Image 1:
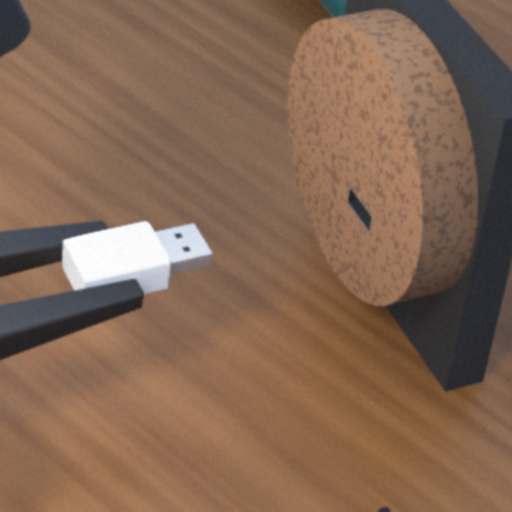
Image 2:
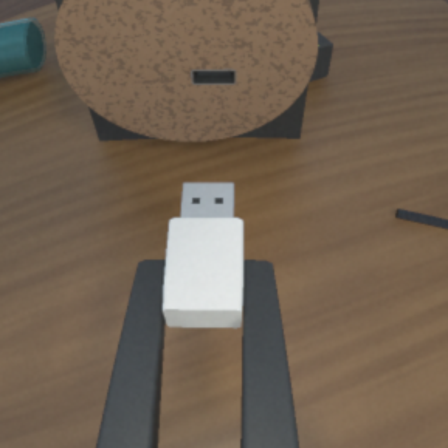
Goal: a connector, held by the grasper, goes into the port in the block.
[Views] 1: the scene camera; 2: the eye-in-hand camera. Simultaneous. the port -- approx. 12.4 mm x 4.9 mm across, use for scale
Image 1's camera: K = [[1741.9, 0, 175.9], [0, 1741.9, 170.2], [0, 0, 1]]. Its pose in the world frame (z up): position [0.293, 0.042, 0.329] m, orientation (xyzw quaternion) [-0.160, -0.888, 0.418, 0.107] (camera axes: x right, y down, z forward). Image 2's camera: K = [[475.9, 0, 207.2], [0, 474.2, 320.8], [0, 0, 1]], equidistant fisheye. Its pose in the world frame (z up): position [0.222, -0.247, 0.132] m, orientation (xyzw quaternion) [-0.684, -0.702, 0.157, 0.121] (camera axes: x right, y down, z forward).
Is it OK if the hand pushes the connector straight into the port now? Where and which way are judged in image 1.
Yes. It's lined up and straight, so push it straight in.
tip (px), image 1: (203, 244)
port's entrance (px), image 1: (359, 209)
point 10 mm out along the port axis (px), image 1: (324, 217)
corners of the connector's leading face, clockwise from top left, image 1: (194, 222), (212, 252), (211, 266), (193, 236)
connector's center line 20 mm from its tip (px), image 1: (128, 261)
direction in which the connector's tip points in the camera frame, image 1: [0.93, -0.19, 0.32]
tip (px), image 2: (208, 188)
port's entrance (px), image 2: (213, 76)
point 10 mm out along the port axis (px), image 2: (212, 97)
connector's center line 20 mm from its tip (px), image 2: (205, 259)
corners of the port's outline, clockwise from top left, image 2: (192, 71), (234, 70), (234, 83), (193, 83)
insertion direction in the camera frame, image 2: [0.03, -0.92, 0.38]
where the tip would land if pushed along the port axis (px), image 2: (213, 76)
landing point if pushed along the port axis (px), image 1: (359, 208)
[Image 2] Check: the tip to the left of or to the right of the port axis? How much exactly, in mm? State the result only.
0.0 mm
